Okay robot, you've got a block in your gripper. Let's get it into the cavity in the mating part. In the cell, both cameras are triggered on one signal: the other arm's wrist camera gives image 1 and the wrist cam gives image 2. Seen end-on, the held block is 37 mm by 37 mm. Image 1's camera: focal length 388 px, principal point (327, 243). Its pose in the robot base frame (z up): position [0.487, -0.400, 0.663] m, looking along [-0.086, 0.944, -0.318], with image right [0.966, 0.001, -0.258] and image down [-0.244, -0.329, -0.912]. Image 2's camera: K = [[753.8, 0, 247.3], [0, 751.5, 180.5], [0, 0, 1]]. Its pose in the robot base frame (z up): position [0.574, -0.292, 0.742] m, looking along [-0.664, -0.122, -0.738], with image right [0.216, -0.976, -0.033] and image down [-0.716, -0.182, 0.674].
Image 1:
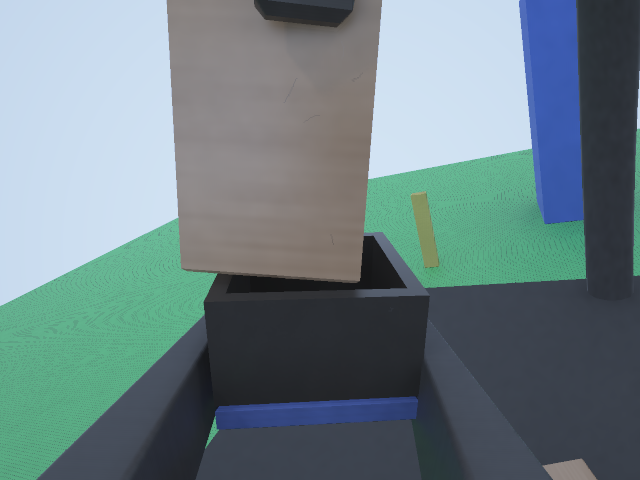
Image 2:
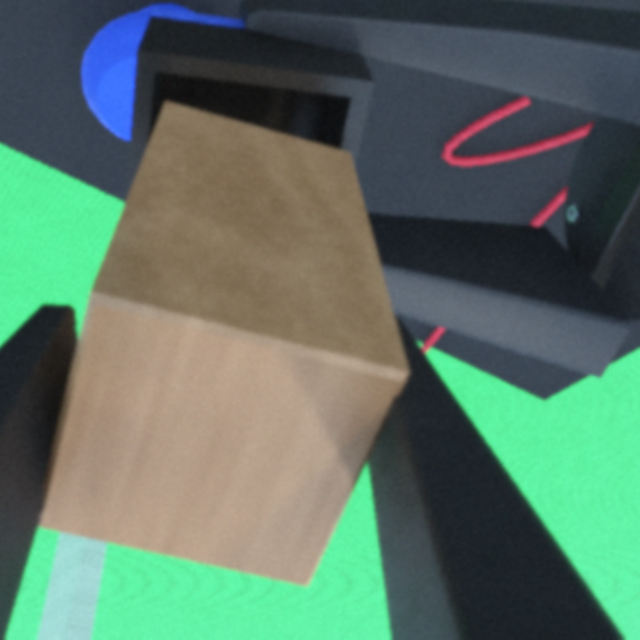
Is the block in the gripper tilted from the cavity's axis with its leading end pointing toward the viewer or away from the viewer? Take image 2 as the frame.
Away
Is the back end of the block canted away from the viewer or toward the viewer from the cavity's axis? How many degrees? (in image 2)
3° toward
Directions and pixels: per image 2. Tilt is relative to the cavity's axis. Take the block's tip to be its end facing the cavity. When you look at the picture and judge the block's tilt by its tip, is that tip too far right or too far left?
The tip is too far right.
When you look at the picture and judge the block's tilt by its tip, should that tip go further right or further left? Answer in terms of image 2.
The tip should go further left.
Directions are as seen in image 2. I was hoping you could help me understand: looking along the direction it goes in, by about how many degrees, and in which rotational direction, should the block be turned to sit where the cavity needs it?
8° counterclockwise
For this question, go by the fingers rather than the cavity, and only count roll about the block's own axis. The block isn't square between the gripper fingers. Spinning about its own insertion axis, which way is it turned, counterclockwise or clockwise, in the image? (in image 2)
clockwise
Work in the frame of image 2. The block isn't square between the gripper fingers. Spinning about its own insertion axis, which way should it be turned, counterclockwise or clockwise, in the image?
counterclockwise
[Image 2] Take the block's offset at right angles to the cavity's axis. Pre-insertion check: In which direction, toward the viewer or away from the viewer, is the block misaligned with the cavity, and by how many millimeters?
Away from the viewer, 7.3 mm
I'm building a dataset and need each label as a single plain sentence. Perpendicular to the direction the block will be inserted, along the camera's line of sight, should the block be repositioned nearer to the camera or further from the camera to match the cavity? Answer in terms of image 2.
It should be repositioned nearer to the camera.
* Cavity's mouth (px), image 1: (314, 258)
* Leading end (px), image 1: (284, 252)
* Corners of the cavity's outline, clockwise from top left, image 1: (247, 237), (373, 235), (407, 288), (225, 293)
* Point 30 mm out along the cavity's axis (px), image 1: (313, 135)
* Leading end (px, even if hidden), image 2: (233, 207)
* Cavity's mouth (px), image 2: (240, 172)
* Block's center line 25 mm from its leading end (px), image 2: (227, 271)
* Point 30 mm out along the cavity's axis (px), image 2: (240, 253)
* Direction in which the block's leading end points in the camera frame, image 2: [0.02, -0.41, 0.91]
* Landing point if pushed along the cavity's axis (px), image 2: (233, 203)
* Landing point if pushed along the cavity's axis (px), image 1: (284, 258)
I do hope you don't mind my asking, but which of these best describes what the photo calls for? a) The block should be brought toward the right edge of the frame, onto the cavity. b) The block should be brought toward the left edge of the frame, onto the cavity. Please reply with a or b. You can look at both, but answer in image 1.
a
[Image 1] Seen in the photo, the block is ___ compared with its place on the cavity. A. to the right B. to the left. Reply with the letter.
B
